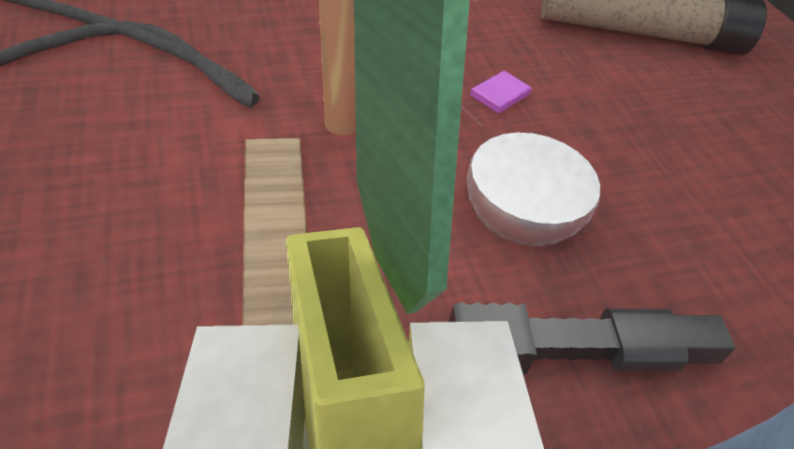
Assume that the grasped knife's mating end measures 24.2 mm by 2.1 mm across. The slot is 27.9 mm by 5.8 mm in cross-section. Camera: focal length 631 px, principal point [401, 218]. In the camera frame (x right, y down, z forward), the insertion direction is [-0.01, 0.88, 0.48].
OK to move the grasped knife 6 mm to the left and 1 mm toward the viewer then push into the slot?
Not yet. Swing the grasped knife's back end 4° away from the viewer, pivoting on its leading end. Turn it 6° clockwise, as seen from its back end. Then make that move, and slide it straight in.

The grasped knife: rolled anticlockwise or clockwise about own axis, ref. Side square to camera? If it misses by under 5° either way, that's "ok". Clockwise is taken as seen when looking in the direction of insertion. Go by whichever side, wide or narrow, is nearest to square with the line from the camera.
anticlockwise
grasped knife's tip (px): [394, 283]
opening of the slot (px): [343, 296]
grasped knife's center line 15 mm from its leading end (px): [397, 174]
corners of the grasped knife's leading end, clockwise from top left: [375, 257], [383, 256], [415, 312], [407, 314]
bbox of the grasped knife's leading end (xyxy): [375, 256, 415, 314]

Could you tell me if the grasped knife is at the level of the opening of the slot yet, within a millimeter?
yes
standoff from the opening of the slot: 1 mm
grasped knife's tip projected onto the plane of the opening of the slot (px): [394, 288]
